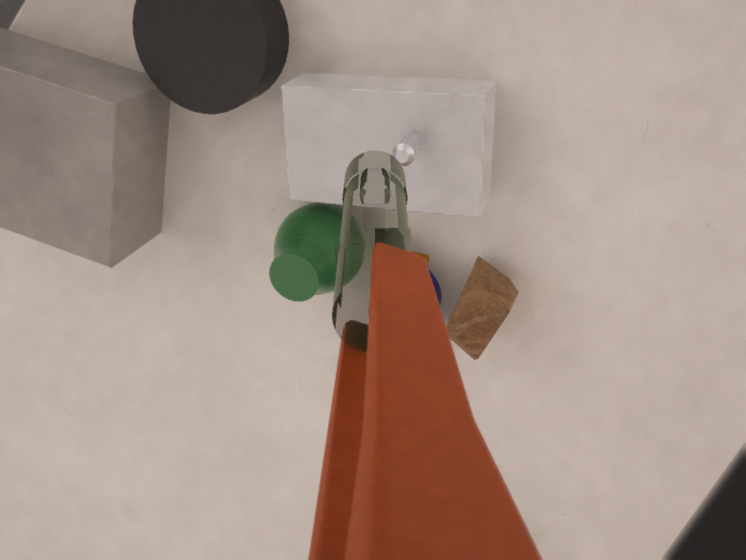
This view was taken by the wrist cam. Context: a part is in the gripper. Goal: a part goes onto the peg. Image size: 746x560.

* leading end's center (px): (374, 179)
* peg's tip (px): (401, 156)
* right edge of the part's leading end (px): (405, 179)
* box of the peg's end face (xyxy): [395, 150, 408, 162]
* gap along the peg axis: 31 mm
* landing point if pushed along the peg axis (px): (401, 149)
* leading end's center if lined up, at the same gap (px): (375, 187)
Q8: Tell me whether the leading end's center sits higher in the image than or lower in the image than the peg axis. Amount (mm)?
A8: 2 mm higher
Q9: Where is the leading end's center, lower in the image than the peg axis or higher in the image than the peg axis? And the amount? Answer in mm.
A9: 2 mm higher
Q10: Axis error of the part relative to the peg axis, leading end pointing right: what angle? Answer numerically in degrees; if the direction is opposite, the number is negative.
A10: -17
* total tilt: 17°
